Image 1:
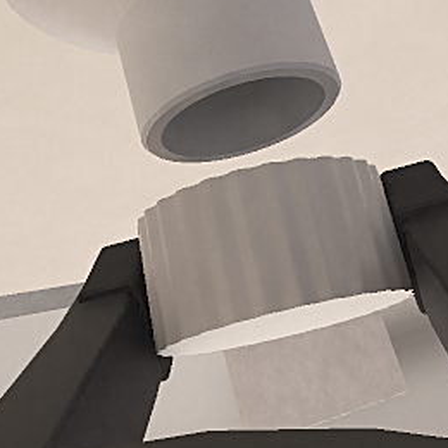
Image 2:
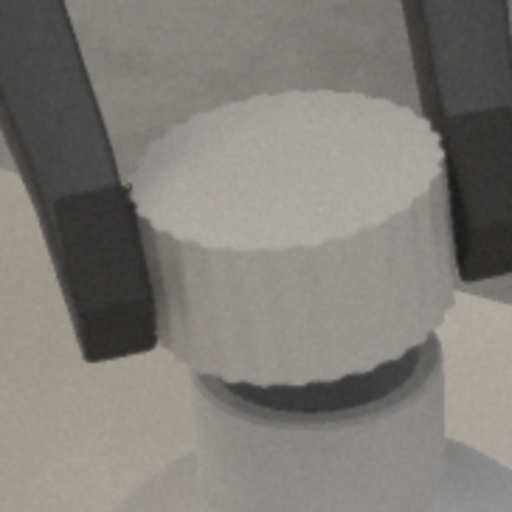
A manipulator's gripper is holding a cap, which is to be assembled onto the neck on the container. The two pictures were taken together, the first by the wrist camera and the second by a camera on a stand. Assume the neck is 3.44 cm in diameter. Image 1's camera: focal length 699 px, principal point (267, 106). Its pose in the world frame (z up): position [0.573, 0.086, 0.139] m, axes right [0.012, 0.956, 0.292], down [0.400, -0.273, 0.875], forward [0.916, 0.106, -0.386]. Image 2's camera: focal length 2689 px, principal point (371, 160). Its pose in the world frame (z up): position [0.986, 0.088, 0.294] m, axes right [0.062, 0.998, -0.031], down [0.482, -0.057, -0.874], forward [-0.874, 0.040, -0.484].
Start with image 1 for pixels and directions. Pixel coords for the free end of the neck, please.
(244, 120)
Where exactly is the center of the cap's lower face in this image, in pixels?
(259, 203)
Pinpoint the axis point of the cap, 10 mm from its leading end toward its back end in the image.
(273, 262)
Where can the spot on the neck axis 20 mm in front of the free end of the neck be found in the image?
(280, 234)
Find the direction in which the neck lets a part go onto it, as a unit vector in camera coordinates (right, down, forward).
[-0.29, -0.88, 0.39]
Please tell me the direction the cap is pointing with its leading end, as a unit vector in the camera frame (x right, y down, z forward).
[-0.22, -0.90, 0.38]
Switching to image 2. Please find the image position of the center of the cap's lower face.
(303, 297)
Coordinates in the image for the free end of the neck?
(316, 354)
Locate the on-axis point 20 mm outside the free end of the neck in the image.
(309, 226)
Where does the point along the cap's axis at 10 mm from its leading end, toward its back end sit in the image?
(294, 232)
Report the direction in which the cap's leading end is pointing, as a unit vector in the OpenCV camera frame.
[0.10, 0.86, 0.49]
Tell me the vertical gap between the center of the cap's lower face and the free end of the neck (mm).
12.7
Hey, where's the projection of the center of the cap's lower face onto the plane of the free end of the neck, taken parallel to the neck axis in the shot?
(307, 378)
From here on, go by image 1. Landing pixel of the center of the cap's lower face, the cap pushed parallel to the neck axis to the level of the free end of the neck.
(238, 135)
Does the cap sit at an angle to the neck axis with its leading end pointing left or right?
Right
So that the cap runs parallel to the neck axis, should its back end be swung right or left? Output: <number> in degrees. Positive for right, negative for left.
4
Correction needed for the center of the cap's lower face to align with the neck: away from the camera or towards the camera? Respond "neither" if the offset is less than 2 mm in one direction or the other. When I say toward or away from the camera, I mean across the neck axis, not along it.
Towards
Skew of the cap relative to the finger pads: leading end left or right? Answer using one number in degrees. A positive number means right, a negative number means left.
0
